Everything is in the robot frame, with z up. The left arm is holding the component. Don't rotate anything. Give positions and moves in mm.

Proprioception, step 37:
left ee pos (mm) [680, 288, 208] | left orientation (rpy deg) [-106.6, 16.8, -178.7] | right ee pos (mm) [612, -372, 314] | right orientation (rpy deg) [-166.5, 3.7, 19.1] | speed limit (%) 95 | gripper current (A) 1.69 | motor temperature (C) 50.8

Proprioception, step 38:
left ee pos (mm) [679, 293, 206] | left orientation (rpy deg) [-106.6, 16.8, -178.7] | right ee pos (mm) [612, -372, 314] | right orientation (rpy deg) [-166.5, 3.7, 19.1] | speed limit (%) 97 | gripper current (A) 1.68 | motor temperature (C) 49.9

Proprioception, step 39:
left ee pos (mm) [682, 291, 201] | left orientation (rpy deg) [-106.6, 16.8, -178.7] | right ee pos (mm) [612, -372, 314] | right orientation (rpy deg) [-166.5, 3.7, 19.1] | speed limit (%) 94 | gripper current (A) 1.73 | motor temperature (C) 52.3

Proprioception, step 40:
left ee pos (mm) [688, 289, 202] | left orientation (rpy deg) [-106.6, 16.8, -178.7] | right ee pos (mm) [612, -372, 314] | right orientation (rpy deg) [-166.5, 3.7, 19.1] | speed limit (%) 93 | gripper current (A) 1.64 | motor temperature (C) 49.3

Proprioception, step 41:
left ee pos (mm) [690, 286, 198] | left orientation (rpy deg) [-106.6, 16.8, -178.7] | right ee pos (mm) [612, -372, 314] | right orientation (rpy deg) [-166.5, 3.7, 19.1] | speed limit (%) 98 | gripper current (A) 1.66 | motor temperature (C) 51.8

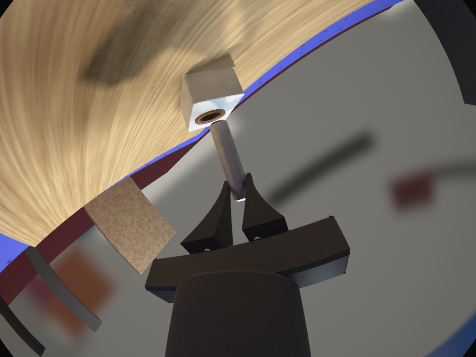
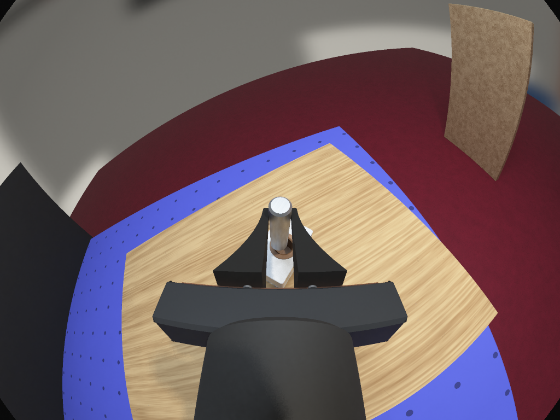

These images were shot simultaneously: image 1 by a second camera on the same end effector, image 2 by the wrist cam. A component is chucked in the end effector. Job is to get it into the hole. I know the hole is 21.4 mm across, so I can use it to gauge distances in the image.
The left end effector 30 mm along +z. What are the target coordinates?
[690, 286, 228]

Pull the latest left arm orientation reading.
[-106.6, 16.8, -178.7]
